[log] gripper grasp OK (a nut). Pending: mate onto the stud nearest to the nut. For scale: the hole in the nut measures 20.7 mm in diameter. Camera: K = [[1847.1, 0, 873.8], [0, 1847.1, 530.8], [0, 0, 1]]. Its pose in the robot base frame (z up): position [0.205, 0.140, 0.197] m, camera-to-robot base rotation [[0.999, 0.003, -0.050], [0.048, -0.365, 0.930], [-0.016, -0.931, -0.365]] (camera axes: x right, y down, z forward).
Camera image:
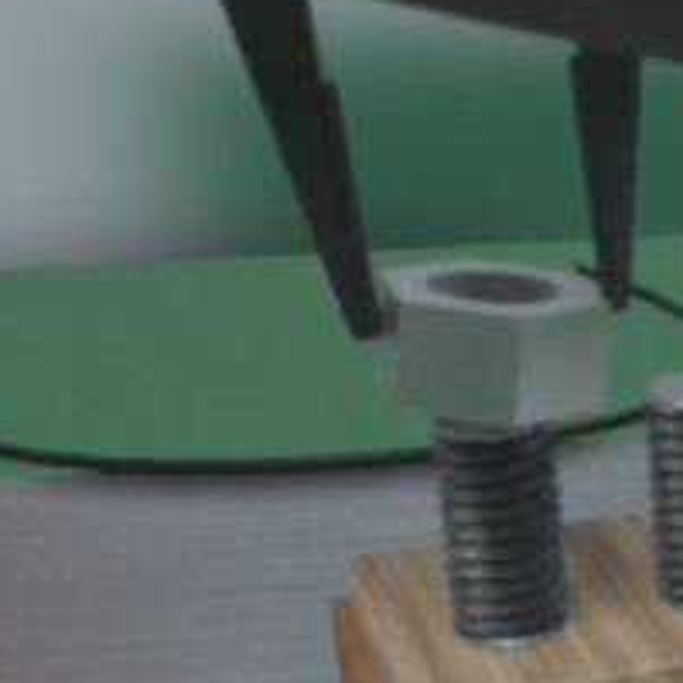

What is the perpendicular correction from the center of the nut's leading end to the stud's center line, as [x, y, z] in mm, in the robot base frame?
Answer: [0.0, 0.0, 0.0]

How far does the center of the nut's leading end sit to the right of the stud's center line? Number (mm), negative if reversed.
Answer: 0.0

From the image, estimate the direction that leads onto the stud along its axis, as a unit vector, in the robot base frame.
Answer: [0.00, 0.00, -1.00]
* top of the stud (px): (491, 413)
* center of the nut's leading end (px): (489, 392)
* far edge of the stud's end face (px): (490, 397)
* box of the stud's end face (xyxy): [433, 396, 549, 431]
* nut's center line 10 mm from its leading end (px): (492, 330)
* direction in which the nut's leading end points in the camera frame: [-0.12, 0.93, 0.34]
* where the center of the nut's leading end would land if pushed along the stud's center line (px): (491, 413)
